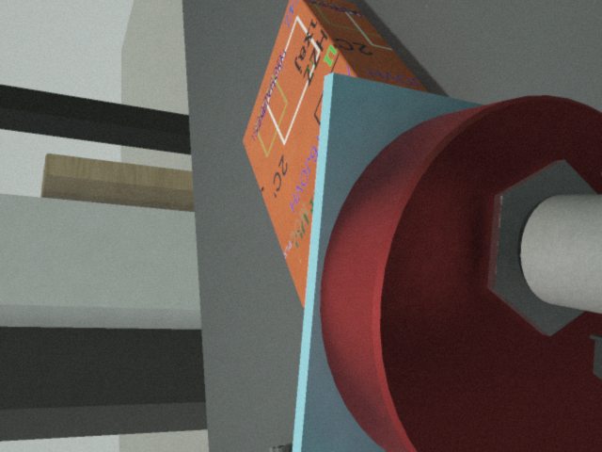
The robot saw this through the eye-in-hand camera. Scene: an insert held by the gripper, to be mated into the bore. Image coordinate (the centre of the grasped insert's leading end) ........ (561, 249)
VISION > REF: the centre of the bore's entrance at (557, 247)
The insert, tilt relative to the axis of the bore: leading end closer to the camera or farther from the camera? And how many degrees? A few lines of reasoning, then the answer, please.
If it were straight, the insert would be seen about 48° from end-on
It's seen about 49° from end-on
Its tail end leans 49 - 48 = 1° farther from the camera, so its leading end points closer to the camera
=> closer, 1°

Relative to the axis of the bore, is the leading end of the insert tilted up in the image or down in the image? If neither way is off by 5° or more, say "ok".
ok

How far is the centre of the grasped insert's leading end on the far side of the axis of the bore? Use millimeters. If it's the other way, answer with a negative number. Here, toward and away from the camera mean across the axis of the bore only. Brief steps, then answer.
Leading end at (561, 249), bore at (557, 247)
Gap along the axis ≈ 7.2 mm
Pushed straight in, it lands at (533, 247)
Its miss has a component of 23.9 px closer to the camera
Scale that way ≈ 3.53 px/mm
Offset = 23.9 / 3.53 = 6.8 mm
=> -6.8
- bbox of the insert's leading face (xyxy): [520, 194, 598, 304]
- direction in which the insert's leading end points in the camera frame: [-0.44, -0.04, 0.90]
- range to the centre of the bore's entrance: 14.0 cm
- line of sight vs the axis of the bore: 48°
